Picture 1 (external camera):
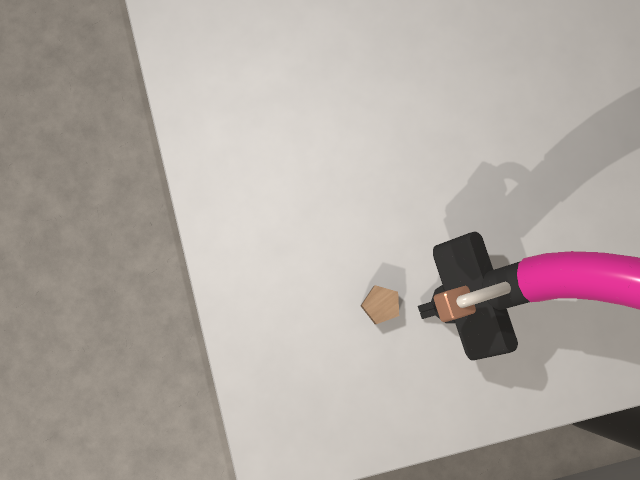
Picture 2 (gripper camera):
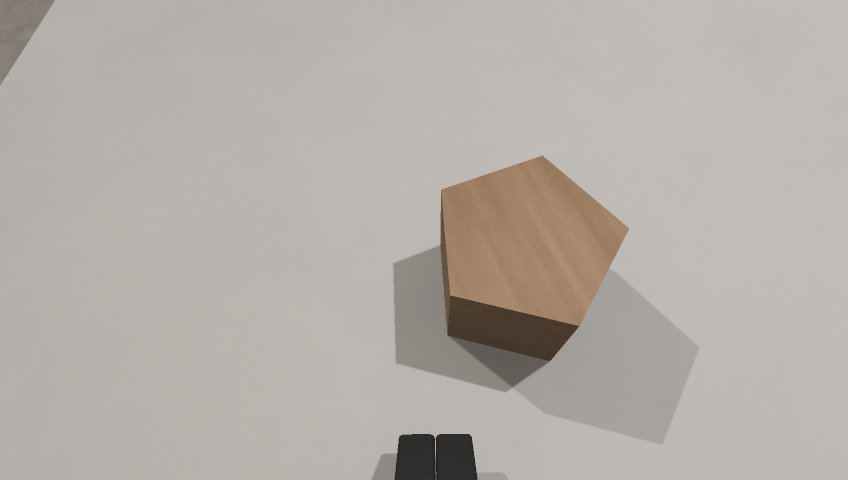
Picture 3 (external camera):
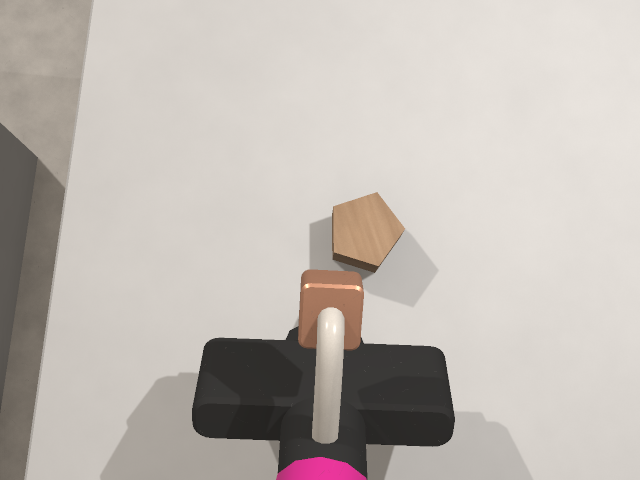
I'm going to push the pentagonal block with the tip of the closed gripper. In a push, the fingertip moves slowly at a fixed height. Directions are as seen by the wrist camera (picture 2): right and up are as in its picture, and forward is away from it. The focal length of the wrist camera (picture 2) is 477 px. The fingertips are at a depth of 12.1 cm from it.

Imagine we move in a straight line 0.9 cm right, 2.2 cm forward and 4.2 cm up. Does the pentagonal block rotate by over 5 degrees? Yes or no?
Yes
